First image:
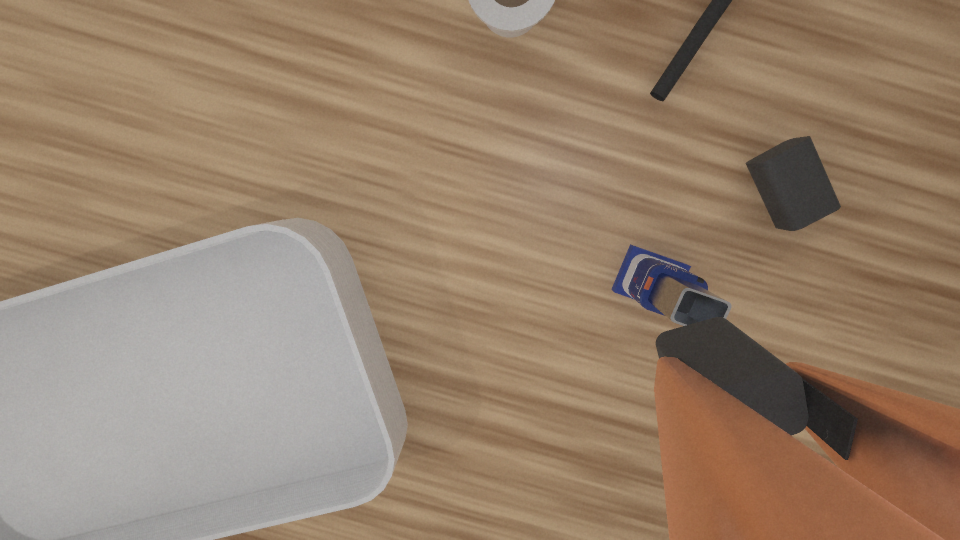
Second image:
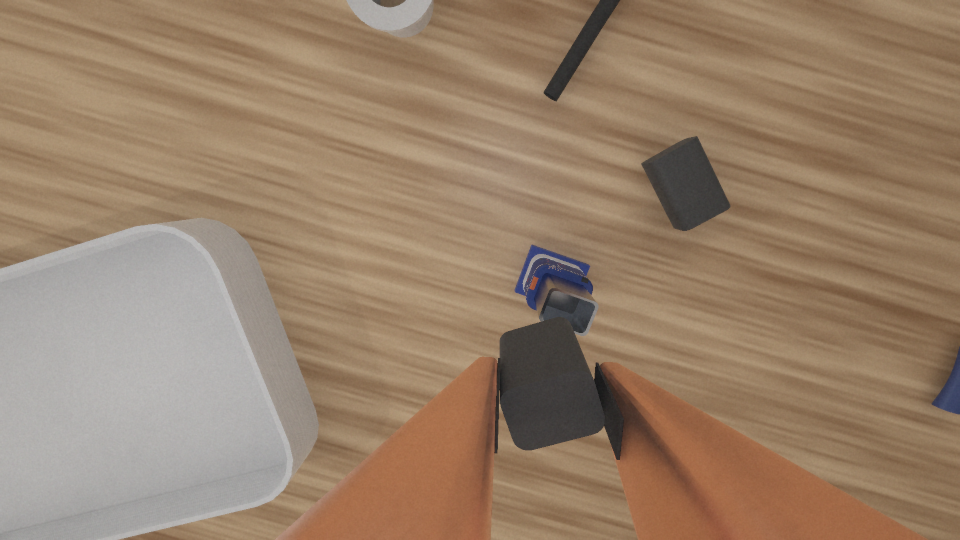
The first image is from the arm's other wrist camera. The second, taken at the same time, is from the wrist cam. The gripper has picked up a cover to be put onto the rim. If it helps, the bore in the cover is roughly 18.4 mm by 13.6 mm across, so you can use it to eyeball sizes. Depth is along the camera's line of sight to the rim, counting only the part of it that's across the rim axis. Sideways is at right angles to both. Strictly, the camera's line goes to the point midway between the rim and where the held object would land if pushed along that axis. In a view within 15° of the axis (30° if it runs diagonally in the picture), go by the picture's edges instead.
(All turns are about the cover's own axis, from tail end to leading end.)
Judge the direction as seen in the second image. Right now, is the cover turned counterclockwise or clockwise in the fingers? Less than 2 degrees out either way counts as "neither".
counterclockwise
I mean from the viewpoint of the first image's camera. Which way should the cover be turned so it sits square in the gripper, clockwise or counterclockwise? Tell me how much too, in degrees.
19 degrees clockwise
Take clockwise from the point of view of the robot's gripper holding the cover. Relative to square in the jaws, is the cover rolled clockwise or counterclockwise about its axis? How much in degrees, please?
19 degrees counterclockwise
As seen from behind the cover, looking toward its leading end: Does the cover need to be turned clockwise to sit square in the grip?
yes
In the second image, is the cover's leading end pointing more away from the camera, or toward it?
away
